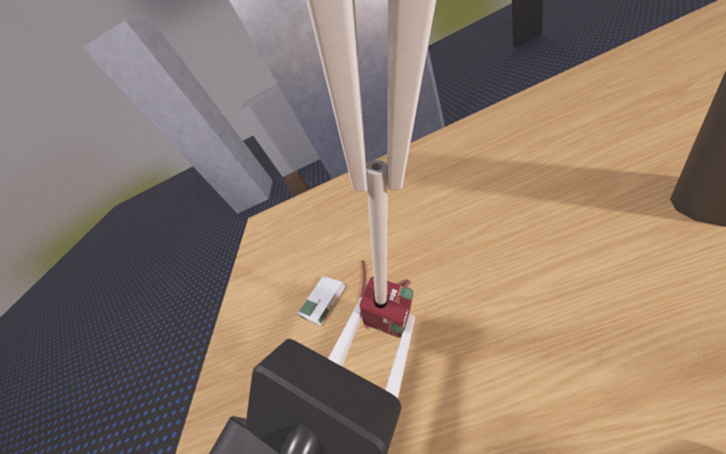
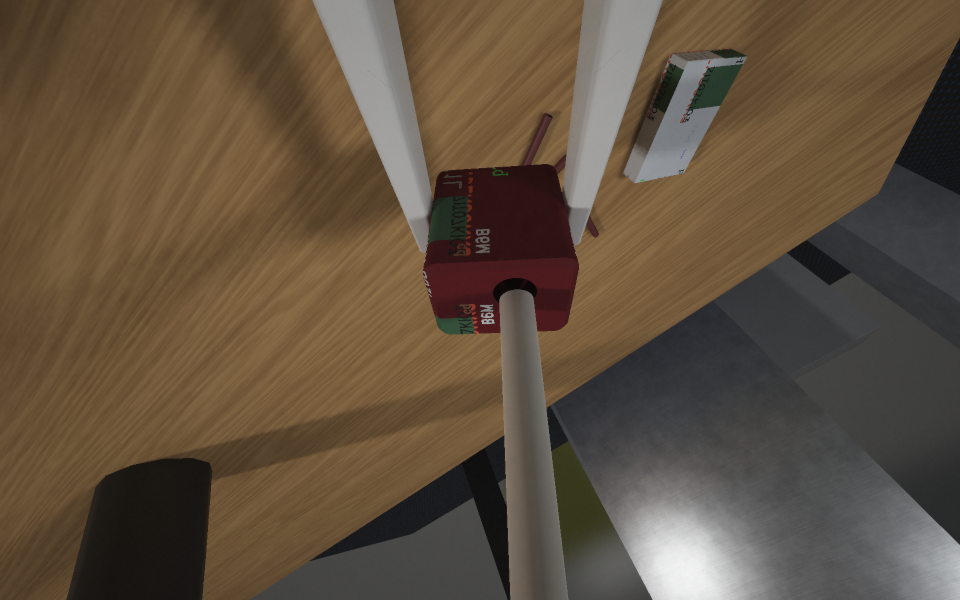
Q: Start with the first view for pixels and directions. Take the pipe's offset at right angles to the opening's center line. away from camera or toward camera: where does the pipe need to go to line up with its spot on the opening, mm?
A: toward camera, 2.2 mm
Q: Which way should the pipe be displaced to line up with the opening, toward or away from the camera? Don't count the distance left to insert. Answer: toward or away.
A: toward
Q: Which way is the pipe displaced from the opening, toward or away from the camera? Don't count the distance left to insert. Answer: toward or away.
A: away
